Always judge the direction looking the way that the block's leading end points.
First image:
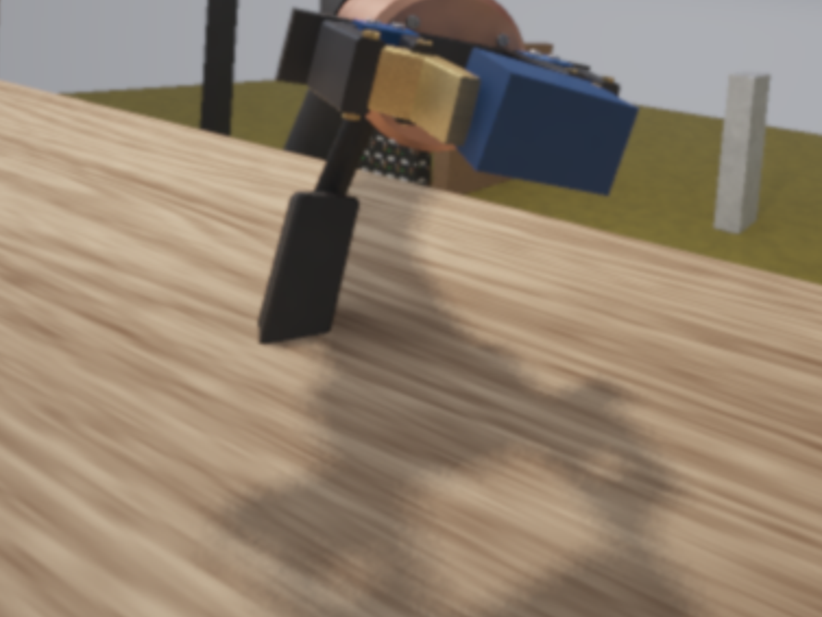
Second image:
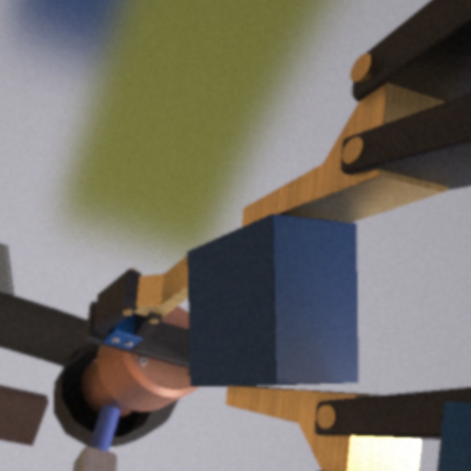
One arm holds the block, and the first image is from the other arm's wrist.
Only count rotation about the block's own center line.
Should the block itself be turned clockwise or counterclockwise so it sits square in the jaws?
Clockwise
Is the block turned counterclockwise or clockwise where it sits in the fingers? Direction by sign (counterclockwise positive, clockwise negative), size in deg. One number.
5
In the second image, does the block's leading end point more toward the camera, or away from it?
Away
